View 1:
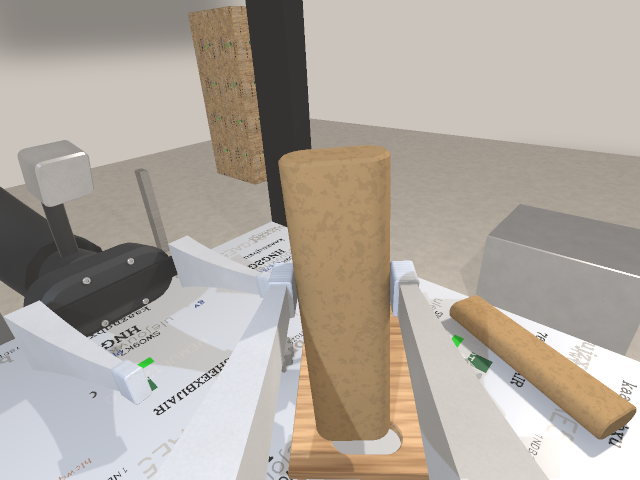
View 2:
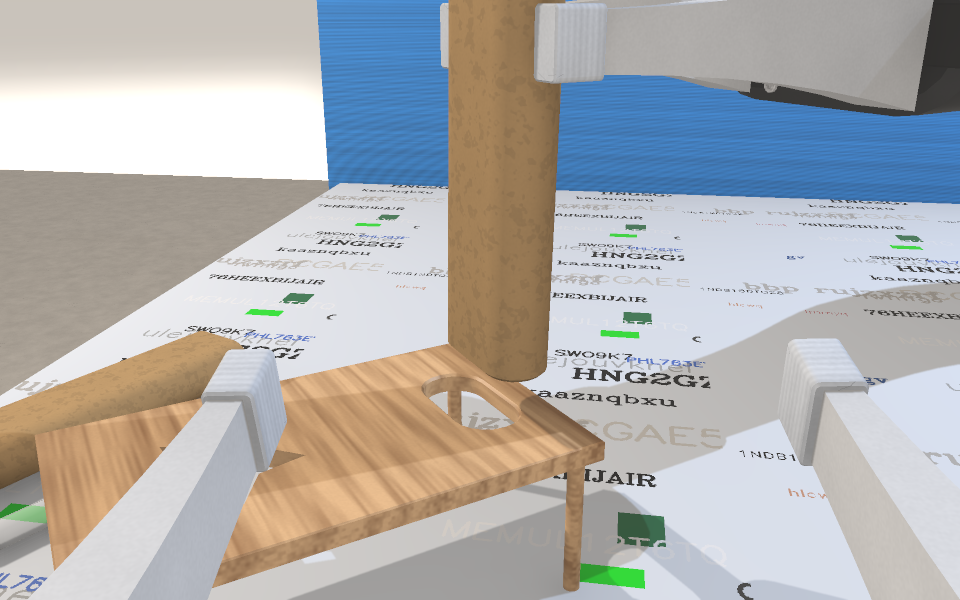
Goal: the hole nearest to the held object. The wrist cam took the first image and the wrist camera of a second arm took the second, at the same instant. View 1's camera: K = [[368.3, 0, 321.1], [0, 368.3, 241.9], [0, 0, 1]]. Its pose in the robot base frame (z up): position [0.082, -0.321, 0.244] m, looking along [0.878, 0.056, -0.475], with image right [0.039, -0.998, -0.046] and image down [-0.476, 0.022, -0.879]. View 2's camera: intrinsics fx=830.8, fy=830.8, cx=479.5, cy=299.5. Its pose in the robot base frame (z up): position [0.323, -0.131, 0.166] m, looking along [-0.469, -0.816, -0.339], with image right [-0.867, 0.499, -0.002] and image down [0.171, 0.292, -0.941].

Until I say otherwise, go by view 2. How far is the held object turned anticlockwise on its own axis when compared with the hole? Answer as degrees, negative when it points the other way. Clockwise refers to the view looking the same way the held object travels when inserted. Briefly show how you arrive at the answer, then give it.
Across its tip, its midline runs from (470, 361) to (519, 350)
Matched to the hole, that would run from (470, 361) to (519, 350)
So it's rolled about 0°
Answer: 0

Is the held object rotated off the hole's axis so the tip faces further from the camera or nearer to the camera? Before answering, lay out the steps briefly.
If it were straight, the held object would be seen about 66° from end-on
It's seen about 64° from end-on
Its top leans 66 - 64 = 2° nearer to the camera, so its tip points further from the camera
Answer: further

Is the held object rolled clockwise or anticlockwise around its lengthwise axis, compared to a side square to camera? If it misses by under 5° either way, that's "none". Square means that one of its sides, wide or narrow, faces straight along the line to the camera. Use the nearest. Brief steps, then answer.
Across its tip, its midline runs from (470, 361) to (519, 350)
Square to the camera, that would run from (467, 355) to (523, 356)
So it's rolled about 32° anticlockwise
Answer: anticlockwise

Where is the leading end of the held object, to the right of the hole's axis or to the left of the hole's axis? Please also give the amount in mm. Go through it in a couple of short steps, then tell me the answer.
Tip at (495, 355), hole at (469, 399)
Gap along the axis ≈ 16.4 mm
Pushed straight in, it lands at (495, 405)
Its miss has a component of 25.5 px to the right
Scale that way ≈ 3.28 px/mm
Offset = 25.5 / 3.28 = 7.8 mm
Answer: 7.8 mm right

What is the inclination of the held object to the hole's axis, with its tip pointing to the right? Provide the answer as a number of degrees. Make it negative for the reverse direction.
-1

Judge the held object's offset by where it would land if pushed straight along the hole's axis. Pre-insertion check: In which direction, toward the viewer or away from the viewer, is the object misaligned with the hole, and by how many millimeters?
Toward the viewer, 4.1 mm

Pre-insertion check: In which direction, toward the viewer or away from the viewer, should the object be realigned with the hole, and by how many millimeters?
Away from the viewer, 4.1 mm

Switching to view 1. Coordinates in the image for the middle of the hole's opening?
(365, 436)

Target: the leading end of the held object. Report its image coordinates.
(352, 424)

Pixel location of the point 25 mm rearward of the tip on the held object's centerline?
(350, 392)

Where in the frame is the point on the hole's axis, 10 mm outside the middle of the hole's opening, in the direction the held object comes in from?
(366, 424)

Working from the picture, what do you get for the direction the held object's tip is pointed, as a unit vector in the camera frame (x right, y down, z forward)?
[0.09, 0.88, 0.47]

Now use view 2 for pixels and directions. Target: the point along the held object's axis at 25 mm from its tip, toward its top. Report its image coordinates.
(497, 276)

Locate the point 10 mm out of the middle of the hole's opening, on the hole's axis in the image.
(469, 369)

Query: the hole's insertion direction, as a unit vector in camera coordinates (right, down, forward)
[0.00, 0.94, 0.34]

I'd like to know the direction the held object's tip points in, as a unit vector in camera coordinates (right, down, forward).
[-0.02, 0.93, 0.37]

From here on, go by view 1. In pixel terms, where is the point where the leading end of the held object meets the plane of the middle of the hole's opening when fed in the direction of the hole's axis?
(352, 444)
